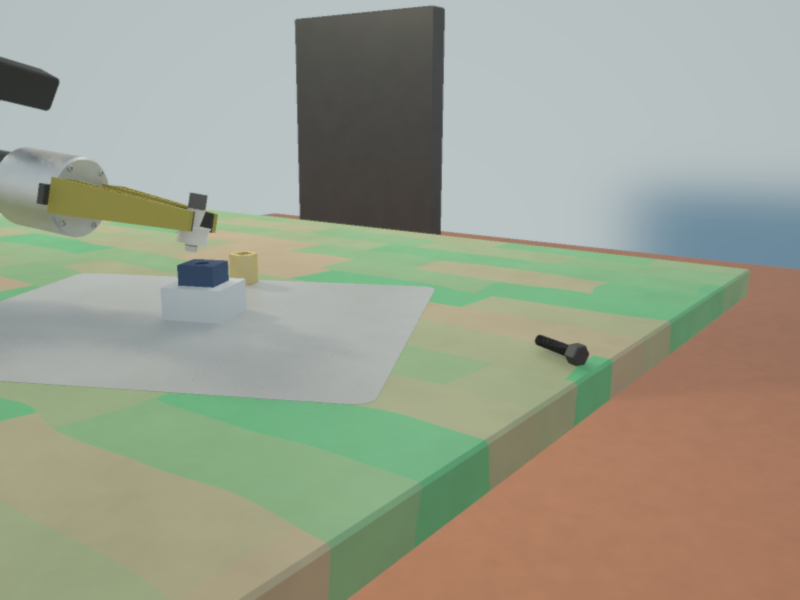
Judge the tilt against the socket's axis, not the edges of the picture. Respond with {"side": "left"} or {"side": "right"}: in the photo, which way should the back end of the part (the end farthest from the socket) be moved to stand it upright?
{"side": "left"}
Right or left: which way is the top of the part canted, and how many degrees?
Right, 11 degrees
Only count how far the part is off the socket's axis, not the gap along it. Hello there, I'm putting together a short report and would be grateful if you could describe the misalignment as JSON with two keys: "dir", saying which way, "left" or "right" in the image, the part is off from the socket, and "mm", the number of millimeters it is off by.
{"dir": "left", "mm": 7.6}
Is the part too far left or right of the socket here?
left
